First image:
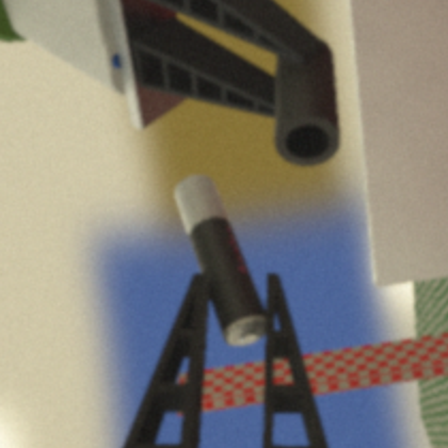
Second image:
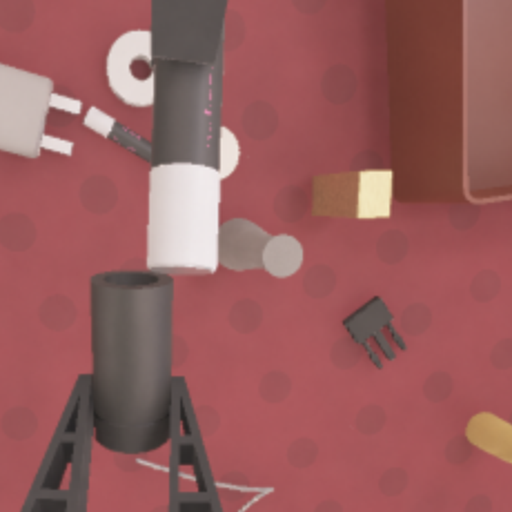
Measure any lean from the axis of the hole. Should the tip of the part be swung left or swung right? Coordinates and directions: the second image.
It should be swung right.
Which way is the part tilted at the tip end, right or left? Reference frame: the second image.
Left
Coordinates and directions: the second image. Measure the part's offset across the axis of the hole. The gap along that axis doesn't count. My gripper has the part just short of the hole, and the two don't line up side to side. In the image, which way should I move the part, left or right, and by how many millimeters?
Left, 8.6 mm
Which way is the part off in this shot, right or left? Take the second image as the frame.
It's off to the right.
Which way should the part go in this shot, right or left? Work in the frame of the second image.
It should go left.
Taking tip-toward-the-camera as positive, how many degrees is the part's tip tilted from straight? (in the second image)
20 degrees
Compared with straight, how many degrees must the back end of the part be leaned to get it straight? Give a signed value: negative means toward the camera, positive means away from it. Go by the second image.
-20°
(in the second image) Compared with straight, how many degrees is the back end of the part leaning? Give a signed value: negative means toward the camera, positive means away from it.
+20°
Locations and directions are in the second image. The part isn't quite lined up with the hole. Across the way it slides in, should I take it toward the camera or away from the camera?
away
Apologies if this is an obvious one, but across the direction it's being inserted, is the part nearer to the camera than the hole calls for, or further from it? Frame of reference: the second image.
nearer
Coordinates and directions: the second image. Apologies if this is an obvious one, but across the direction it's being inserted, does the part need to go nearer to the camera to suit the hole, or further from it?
further
